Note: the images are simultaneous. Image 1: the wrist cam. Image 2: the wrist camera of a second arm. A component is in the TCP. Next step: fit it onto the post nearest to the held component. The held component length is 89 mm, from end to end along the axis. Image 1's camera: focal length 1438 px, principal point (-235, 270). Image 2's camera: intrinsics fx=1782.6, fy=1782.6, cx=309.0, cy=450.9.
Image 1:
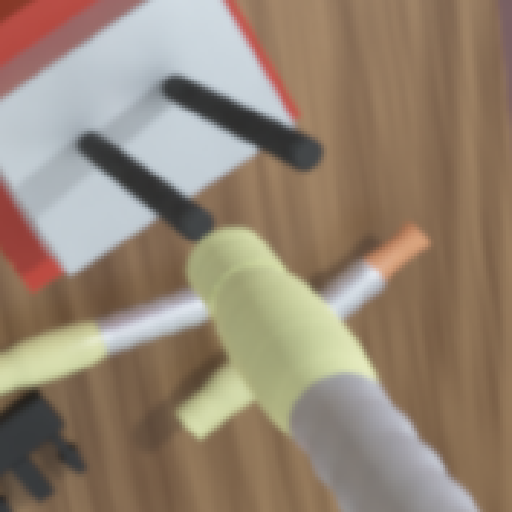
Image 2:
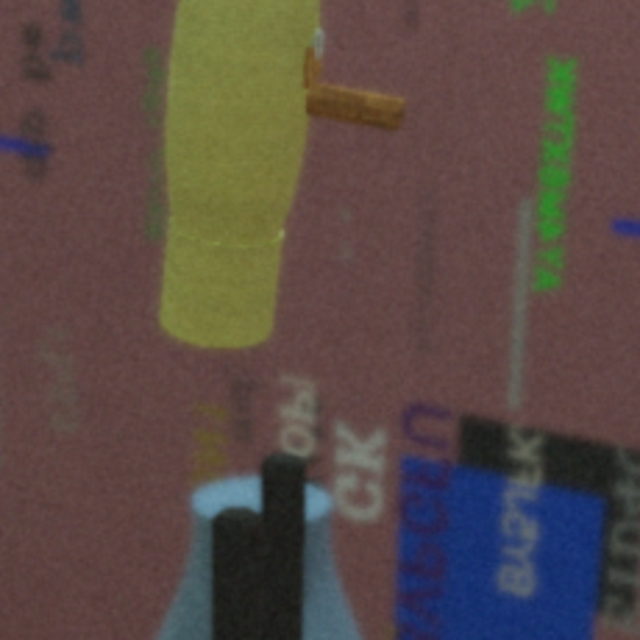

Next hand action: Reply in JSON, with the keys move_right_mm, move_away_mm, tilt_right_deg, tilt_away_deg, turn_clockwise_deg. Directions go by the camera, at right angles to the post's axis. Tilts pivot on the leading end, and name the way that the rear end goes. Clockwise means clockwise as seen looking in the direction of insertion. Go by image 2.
{"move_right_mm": 2.5, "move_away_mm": 2.0, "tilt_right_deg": -5, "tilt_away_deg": 8, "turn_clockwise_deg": 0}
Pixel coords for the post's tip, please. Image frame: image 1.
(199, 226)
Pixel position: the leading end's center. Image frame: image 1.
(226, 264)
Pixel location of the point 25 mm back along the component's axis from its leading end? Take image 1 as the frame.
(290, 350)
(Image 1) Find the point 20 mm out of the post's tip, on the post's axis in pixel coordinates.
(246, 262)
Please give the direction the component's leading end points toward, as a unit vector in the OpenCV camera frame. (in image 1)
[-0.04, -0.44, 0.90]
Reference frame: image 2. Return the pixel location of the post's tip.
(238, 512)
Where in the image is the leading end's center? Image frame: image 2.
(215, 327)
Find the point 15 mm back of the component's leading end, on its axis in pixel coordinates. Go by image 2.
(230, 187)
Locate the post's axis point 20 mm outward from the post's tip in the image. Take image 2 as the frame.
(239, 331)
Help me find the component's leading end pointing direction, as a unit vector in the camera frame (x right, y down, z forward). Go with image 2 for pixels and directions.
[-0.12, 0.89, 0.43]
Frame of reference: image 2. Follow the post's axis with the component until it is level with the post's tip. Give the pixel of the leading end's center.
(214, 518)
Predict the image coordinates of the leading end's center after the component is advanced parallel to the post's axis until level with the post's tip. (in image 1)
(179, 226)
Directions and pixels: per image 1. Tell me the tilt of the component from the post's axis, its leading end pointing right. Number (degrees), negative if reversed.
1
